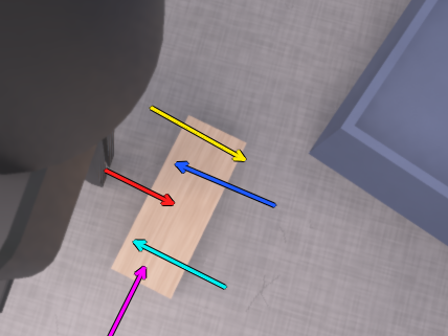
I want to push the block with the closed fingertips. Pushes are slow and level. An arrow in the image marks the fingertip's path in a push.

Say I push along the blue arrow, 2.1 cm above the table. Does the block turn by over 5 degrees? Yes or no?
Yes
